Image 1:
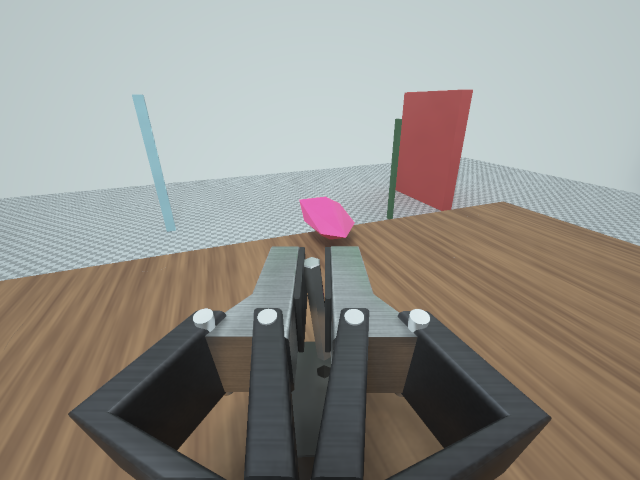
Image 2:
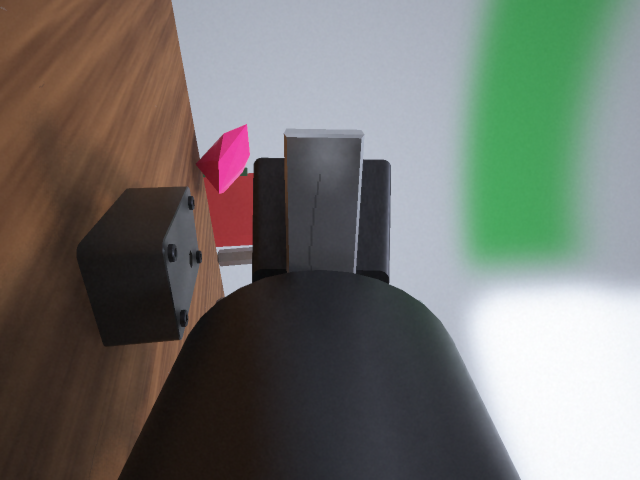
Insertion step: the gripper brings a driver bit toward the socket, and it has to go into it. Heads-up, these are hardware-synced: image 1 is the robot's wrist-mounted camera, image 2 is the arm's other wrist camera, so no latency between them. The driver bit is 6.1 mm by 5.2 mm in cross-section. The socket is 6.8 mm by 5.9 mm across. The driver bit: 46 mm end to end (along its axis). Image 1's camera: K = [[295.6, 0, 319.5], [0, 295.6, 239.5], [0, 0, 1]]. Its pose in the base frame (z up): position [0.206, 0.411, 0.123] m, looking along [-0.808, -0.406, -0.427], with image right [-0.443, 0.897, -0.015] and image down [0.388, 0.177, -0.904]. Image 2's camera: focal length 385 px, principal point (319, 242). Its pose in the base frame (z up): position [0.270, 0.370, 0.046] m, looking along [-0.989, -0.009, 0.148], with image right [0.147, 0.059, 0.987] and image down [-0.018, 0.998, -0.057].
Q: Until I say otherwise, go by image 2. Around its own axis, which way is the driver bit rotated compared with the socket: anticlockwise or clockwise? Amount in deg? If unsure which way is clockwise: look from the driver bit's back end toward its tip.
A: 2 degrees clockwise

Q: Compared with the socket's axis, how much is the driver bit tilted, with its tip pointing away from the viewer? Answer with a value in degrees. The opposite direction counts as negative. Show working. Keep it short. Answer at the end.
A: If it were straight, the driver bit would be seen about 84° from end-on
It's seen about 76° from end-on
Its back end leans 84 - 76 = 8° toward the viewer, so its tip points away from the viewer
Final answer: 8

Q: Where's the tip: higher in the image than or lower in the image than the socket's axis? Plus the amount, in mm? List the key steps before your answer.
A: Tip at (219, 258), socket at (191, 259)
Gap along the axis ≈ 9.8 mm
Pushed straight in, it lands at (190, 259)
Its miss has a component of 0.6 px toward the bottom of the picture
Scale that way ≈ 2.81 px/mm
Offset = 0.6 / 2.81 = 0.2 mm
Final answer: 0.2 mm lower

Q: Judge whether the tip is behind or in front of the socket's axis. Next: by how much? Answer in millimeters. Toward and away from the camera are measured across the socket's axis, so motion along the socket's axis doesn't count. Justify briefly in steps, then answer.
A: Image 2: tip at (219, 258), socket at (191, 259)
Image 1: tip at (324, 354), socket at (324, 371)
Let g be the gap along the axis, d the offset away from image 2's camera, and s the offset downward in image 2
s ≈ 0.2 mm
In image 2 it looks 9.6 mm out along the axis: 0.98 g + 0.17 d = 9.6
In image 1 it looks 6.2 mm out along the axis: 0.65 g + 0.68 d - 0.34 s = 6.2
Solving: g = 9.8 mm, d = -0.2 mm
Final answer: 0.2 mm in front

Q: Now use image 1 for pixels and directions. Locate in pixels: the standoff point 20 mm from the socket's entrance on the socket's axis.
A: (323, 334)

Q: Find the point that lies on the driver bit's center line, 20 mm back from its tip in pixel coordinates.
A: (319, 319)

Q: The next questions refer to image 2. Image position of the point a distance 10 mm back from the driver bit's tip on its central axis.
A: (246, 255)

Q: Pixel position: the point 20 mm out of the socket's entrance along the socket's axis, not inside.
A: (248, 255)

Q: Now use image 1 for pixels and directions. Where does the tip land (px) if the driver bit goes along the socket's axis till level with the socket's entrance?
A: (324, 372)
